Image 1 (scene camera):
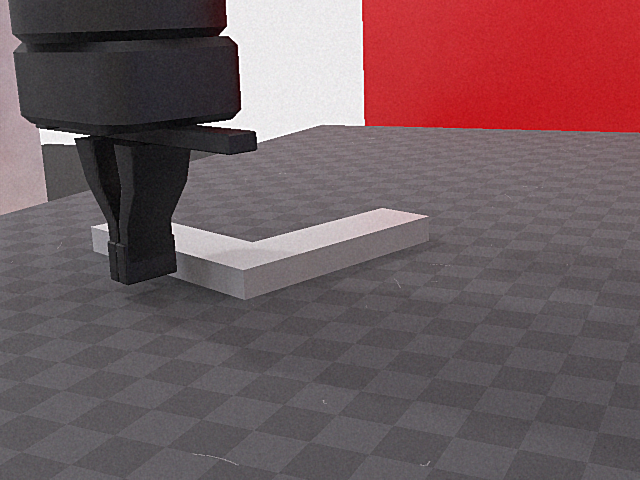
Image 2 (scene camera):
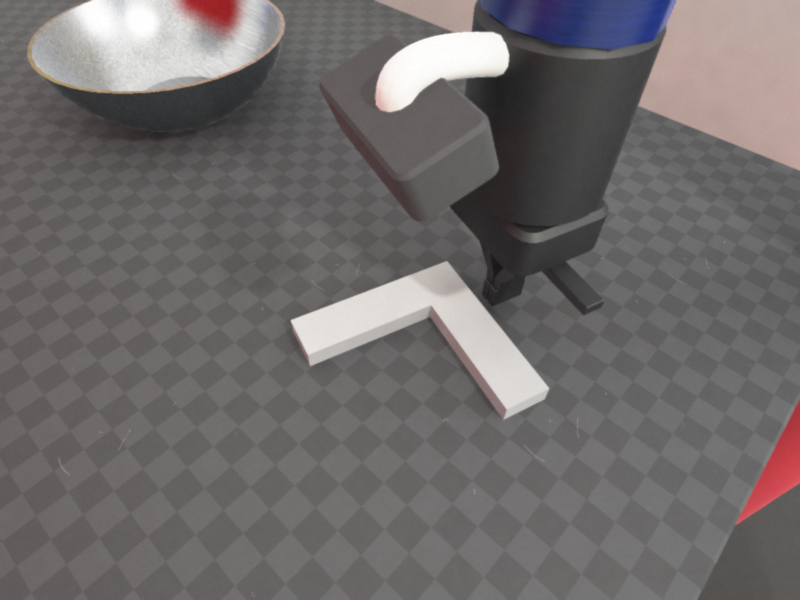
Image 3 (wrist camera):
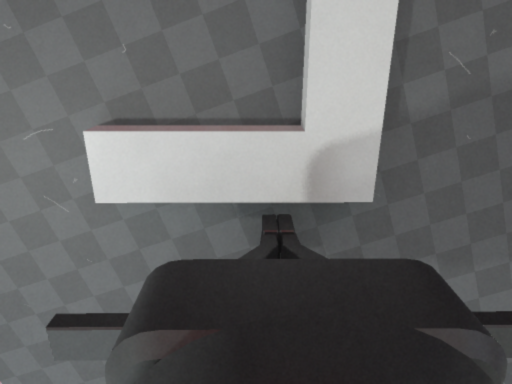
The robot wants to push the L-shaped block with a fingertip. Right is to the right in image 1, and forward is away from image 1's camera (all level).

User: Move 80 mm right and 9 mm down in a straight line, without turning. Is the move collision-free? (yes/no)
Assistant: no
